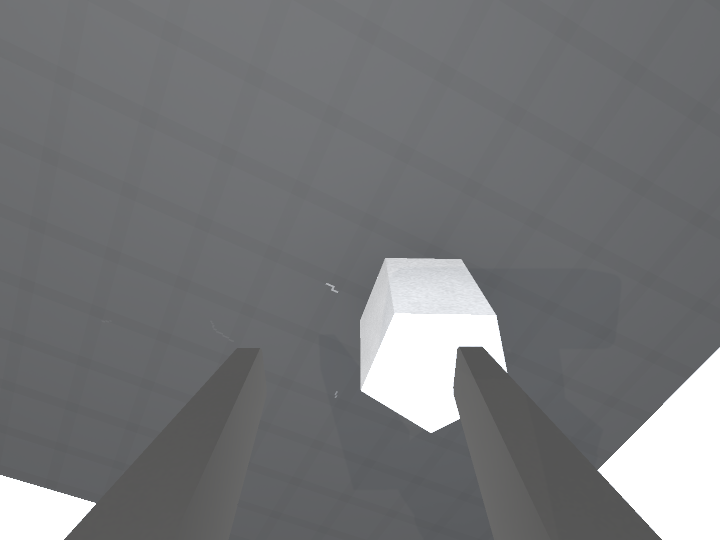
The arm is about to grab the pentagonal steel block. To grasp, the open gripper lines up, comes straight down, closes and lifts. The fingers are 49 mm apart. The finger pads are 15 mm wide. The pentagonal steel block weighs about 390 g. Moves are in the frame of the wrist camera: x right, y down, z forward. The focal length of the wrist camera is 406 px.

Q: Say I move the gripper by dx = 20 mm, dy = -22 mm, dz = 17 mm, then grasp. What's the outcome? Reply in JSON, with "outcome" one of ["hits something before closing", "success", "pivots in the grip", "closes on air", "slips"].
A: {"outcome": "success"}

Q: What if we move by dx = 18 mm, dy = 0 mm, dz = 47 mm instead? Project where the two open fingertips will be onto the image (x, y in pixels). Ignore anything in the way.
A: [342, 338] and [473, 337]

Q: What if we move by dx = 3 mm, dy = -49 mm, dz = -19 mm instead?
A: [255, 157] and [488, 156]
